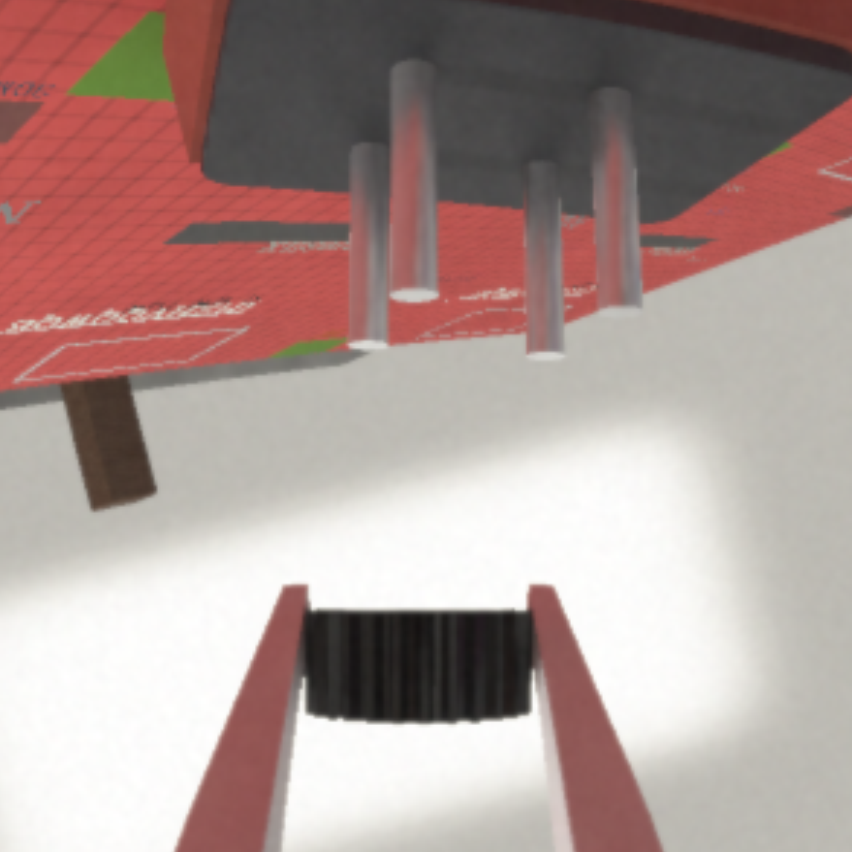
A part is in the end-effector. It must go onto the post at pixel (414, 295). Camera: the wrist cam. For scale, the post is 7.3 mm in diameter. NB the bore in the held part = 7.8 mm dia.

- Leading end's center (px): (418, 609)
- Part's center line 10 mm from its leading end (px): (418, 684)
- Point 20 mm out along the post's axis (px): (414, 427)
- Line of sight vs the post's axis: 74 degrees
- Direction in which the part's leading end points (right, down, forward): [0.00, -1.00, 0.08]
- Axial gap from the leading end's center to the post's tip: 0.046 m
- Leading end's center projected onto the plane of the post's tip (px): (418, 267)

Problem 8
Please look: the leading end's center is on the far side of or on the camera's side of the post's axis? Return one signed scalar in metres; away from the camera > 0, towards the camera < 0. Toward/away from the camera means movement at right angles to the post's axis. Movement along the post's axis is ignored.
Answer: -0.014

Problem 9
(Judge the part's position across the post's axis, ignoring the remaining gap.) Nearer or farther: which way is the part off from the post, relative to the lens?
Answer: Nearer
